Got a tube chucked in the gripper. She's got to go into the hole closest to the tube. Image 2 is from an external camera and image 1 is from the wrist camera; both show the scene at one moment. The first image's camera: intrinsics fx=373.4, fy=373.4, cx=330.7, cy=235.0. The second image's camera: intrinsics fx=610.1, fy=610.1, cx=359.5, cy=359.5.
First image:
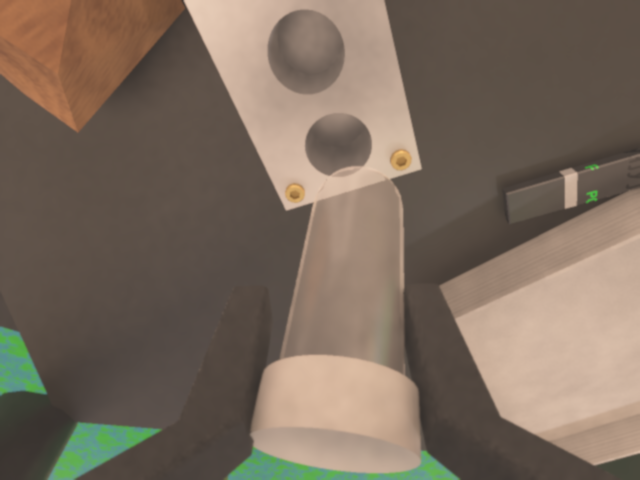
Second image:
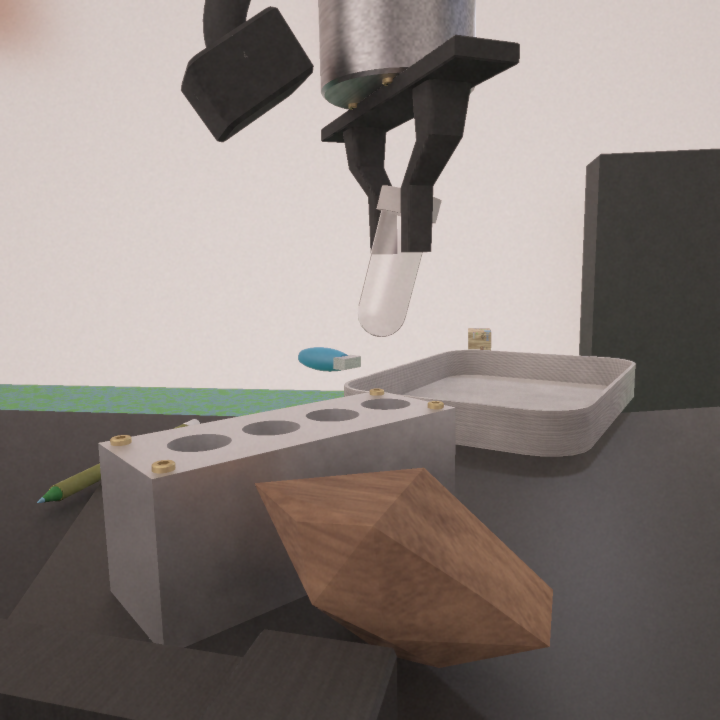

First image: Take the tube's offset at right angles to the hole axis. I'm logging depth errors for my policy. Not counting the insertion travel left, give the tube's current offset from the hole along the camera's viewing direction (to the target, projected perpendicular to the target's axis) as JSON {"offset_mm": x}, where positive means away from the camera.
{"offset_mm": -1.5}

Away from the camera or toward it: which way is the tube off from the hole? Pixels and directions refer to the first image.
toward

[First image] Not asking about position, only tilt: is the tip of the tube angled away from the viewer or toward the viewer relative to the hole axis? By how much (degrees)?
12° toward

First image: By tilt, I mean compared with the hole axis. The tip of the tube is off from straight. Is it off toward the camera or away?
toward

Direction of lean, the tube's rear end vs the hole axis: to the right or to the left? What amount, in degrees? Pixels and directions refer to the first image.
9° left
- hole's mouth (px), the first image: (338, 146)
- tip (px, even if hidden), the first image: (360, 182)
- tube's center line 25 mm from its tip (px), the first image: (351, 266)
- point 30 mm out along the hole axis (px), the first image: (341, 195)
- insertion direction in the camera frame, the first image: [-0.01, -0.58, 0.81]
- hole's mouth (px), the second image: (385, 403)
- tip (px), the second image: (375, 335)
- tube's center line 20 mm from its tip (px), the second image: (388, 287)
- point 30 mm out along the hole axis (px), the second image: (384, 330)
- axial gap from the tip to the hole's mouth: 27.4 mm
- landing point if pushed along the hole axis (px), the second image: (376, 402)
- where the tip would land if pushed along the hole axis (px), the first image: (353, 140)

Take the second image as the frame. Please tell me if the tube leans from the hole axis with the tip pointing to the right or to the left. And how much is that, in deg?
15° left

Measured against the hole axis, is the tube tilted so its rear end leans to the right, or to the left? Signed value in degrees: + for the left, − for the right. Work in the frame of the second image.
-15
